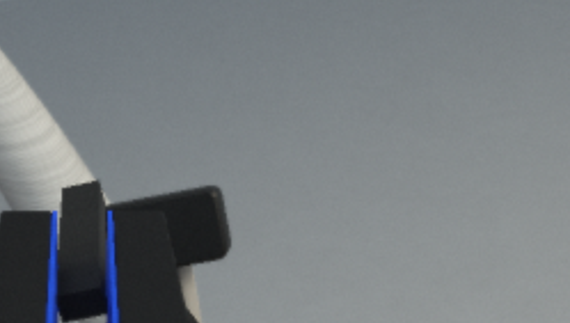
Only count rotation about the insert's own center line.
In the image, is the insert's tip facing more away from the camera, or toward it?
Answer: away
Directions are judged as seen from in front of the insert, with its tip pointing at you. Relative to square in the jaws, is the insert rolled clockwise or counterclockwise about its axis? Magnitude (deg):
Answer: clockwise, 14°
